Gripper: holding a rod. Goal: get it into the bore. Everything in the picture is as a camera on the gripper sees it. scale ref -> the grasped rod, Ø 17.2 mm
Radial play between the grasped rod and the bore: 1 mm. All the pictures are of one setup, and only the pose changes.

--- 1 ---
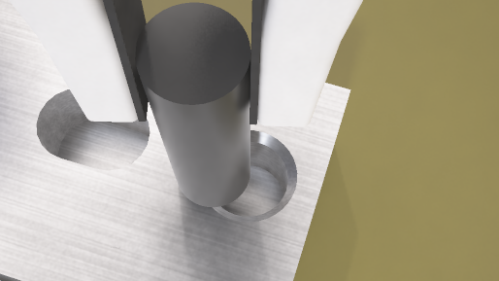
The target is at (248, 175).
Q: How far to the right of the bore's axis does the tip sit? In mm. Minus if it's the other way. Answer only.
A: -8.1
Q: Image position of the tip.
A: (213, 171)

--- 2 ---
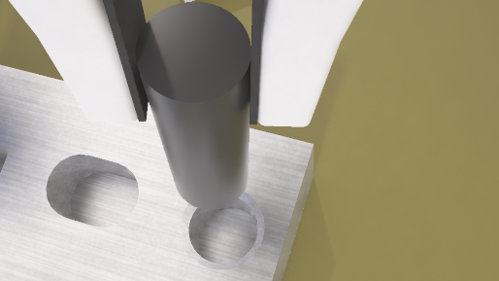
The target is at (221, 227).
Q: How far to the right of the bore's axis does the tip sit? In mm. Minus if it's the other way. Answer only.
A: +1.3
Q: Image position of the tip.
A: (211, 174)

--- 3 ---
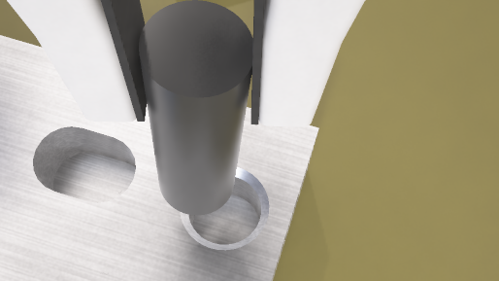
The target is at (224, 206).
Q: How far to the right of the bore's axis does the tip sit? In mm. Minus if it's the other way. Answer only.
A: -5.7
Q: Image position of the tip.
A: (196, 180)

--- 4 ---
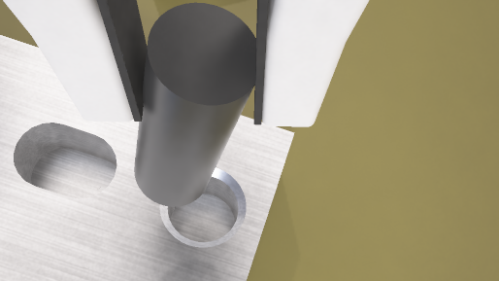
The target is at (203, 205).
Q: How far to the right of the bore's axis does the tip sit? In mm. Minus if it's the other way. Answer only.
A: -7.2
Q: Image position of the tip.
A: (172, 171)

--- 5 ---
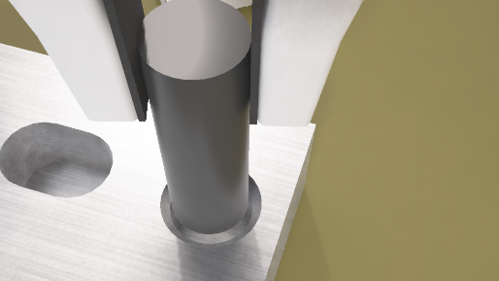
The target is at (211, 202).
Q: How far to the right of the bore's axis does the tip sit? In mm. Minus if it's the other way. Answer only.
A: -0.2
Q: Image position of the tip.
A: (210, 200)

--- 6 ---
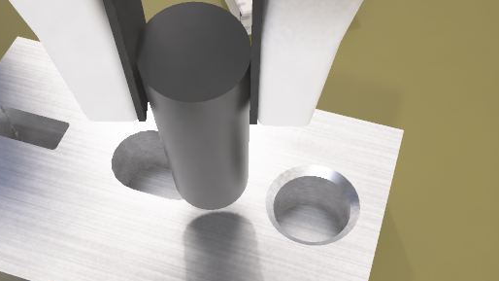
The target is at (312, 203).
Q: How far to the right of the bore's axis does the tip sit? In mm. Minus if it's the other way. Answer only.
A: -24.4
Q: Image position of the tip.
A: (211, 174)

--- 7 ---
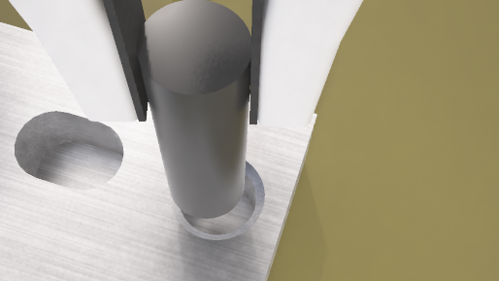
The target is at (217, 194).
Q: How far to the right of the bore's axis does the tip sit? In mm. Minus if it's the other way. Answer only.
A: -2.2
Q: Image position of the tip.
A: (206, 183)

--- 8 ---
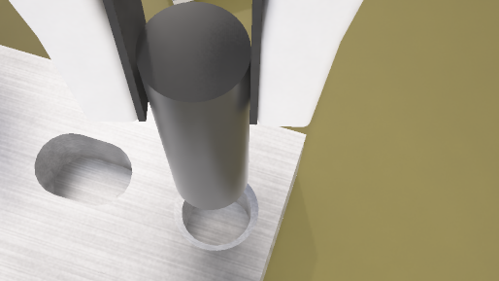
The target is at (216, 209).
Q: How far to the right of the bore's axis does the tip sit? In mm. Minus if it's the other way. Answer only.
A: 0.0
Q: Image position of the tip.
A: (211, 174)
